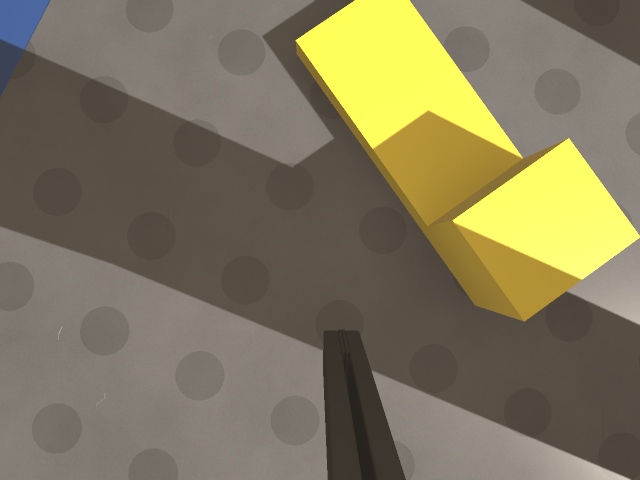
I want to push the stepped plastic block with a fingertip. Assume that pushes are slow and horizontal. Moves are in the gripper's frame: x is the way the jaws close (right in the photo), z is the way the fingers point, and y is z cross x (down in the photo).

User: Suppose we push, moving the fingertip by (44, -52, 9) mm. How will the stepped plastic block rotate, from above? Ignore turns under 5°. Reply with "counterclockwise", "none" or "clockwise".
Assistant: none

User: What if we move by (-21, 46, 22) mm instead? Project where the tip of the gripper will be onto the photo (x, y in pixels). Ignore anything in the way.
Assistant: (286, 425)

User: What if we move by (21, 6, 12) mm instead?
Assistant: (391, 350)
